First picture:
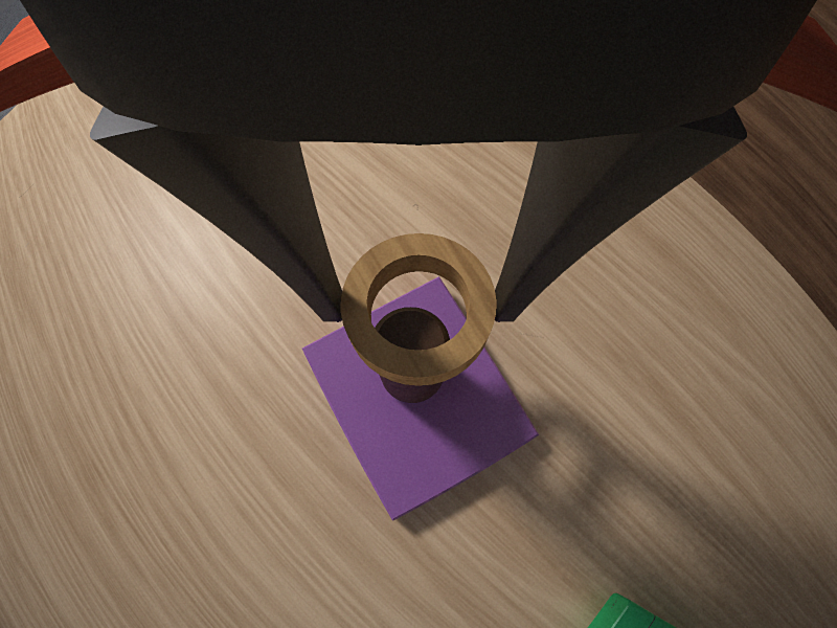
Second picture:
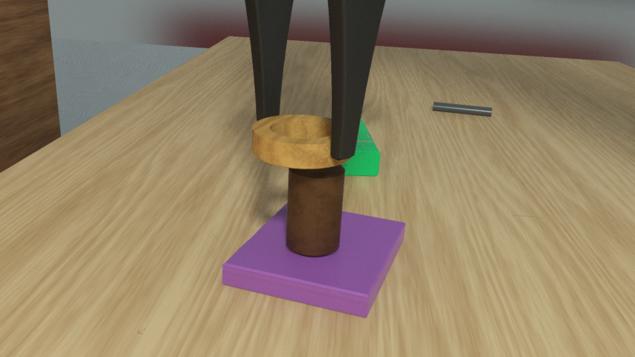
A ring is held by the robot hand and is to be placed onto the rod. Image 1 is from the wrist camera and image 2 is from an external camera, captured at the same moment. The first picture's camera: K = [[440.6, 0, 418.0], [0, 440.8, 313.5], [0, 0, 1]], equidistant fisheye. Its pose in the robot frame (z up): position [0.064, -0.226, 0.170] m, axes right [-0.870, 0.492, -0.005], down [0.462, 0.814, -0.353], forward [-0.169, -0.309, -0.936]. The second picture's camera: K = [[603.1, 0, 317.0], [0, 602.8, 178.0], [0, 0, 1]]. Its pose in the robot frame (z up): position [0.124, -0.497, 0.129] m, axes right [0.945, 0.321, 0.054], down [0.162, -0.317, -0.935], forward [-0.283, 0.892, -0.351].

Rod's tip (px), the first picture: [409, 342]
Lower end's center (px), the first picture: [418, 314]
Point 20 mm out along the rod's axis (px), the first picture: [408, 320]
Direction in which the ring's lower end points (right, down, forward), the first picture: [0.01, 0.37, 0.93]
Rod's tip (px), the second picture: [317, 164]
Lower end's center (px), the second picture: [302, 151]
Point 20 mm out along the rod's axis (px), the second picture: [319, 119]
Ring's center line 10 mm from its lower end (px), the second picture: [303, 129]
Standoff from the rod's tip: 6 mm
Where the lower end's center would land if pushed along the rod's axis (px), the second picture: [301, 165]
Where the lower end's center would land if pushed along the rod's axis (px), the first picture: [418, 321]

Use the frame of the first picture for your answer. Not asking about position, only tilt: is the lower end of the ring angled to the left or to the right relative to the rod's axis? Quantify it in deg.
0°

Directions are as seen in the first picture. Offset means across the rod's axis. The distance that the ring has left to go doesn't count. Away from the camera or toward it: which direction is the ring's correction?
Toward the camera.

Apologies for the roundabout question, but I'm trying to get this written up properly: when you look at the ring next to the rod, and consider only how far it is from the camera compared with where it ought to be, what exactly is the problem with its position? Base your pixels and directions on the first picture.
It's too far from the camera

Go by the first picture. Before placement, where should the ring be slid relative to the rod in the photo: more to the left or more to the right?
It should be slid more to the left.

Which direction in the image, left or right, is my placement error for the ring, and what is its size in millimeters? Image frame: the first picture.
Right, 3 mm

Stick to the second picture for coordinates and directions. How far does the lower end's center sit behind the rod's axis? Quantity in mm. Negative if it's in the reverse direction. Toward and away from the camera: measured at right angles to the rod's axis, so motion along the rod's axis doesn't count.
-3

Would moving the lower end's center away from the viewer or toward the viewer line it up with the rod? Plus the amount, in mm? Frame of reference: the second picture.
Away, 3 mm
